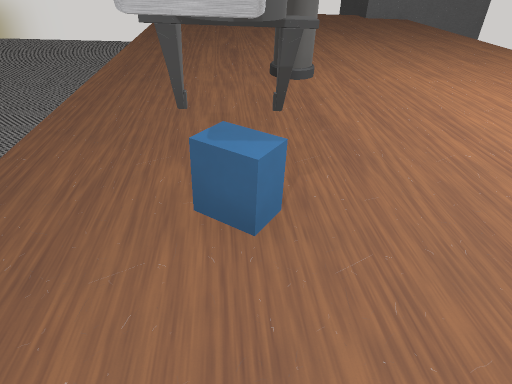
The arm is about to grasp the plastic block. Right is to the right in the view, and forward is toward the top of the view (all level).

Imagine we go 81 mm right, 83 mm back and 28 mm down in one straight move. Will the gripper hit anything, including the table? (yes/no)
yes
